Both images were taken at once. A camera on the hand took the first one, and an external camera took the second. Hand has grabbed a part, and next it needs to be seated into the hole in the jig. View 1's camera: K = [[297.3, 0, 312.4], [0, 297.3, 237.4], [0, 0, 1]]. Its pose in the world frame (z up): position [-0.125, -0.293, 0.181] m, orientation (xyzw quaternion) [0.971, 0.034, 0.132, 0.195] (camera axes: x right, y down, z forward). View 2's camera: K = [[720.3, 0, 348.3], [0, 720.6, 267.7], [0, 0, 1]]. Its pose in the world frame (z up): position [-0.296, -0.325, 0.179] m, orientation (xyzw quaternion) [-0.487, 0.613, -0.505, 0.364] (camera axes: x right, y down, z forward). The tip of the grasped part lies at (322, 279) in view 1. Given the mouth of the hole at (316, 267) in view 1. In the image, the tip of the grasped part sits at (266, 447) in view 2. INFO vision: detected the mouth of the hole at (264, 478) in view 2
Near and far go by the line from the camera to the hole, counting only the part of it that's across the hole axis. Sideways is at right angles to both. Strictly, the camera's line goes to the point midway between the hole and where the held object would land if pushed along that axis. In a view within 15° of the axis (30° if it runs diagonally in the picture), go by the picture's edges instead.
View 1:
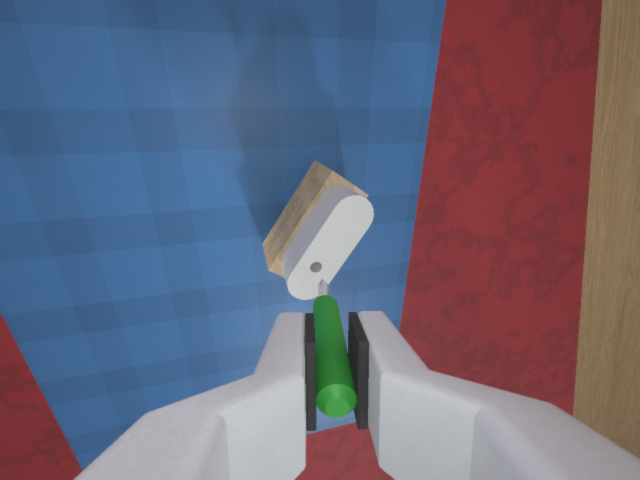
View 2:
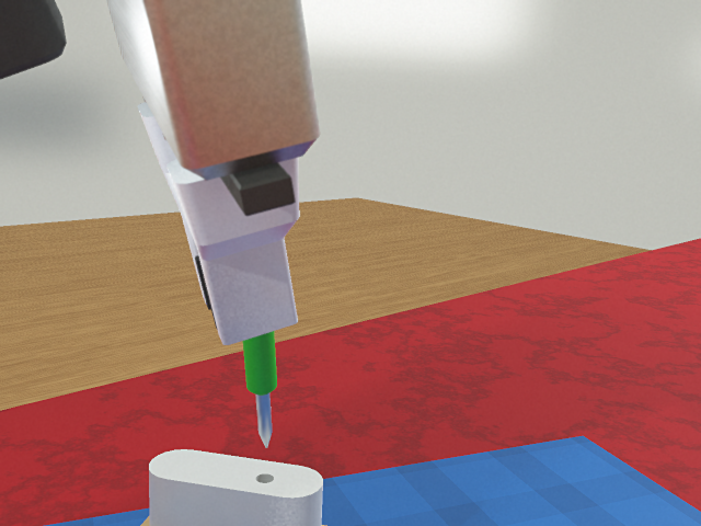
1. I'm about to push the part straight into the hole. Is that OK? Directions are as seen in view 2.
No. Swing the part's rear end 4° right and 15° farther from the camera, pivoting on its tip. Then push it straight in.
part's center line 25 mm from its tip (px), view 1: (325, 306)
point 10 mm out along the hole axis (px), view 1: (321, 277)
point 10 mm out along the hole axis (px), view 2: (265, 450)
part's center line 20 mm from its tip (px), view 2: (262, 398)
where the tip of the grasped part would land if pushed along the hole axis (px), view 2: (265, 478)
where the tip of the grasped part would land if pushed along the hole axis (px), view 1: (316, 267)
